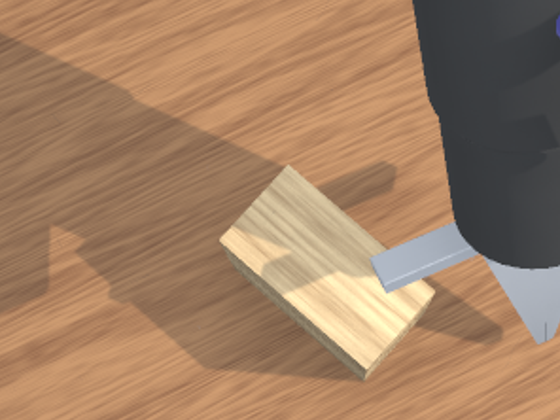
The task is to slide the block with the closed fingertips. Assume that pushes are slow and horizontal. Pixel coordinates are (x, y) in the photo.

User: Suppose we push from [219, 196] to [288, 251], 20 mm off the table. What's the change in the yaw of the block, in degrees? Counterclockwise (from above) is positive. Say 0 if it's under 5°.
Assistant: 0

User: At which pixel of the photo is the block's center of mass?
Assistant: [328, 279]

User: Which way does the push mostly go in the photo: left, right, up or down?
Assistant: right
